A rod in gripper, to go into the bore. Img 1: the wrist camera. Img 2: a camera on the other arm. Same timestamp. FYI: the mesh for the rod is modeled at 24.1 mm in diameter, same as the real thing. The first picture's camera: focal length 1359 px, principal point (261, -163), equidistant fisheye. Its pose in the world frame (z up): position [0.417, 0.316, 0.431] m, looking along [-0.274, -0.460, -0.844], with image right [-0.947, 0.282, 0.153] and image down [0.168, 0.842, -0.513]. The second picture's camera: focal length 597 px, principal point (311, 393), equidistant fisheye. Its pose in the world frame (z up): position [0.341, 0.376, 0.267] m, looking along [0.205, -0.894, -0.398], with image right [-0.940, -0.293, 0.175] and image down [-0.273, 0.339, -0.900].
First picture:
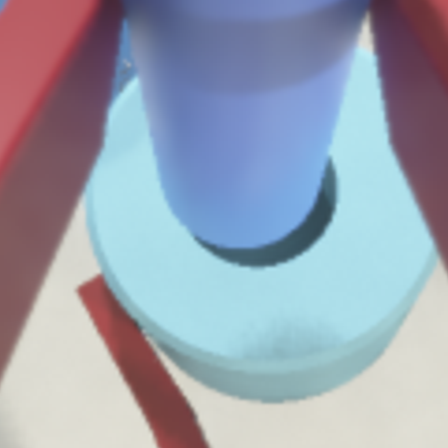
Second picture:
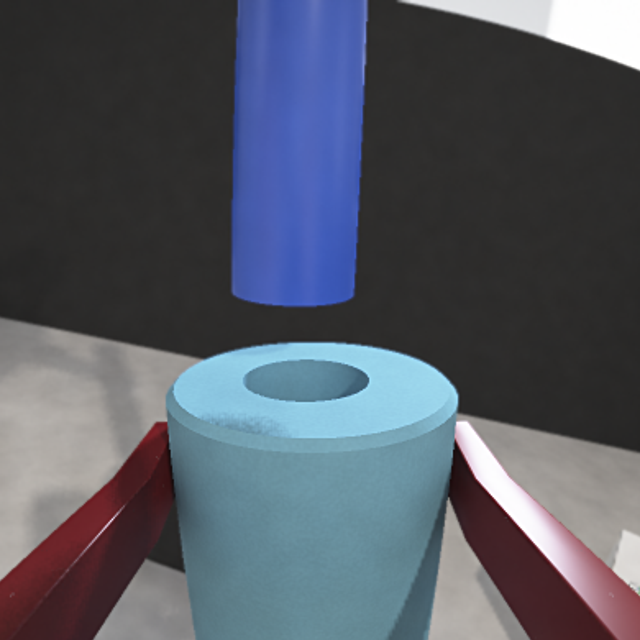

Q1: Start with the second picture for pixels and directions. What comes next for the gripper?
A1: Shift the rod 2.5 mm to the right. Then push it straight in.
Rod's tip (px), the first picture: (240, 170)
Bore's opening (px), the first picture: (257, 189)
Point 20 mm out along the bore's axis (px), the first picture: (253, 158)
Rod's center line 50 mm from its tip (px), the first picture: (243, 67)
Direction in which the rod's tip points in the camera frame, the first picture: [-0.02, 0.47, 0.88]
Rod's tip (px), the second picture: (292, 291)
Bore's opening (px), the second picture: (305, 378)
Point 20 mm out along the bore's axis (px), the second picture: (305, 283)
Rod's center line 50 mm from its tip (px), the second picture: (301, 38)
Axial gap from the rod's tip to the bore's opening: 18.3 mm
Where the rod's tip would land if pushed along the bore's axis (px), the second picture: (293, 378)
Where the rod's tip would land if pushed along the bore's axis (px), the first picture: (244, 197)
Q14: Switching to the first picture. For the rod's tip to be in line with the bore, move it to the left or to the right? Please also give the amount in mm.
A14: Right, 2.1 mm
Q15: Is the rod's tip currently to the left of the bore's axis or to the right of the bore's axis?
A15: Left
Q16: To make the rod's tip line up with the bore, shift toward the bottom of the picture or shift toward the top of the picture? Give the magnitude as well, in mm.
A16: Up, 1.4 mm
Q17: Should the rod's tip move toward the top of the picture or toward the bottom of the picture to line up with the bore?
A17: Up
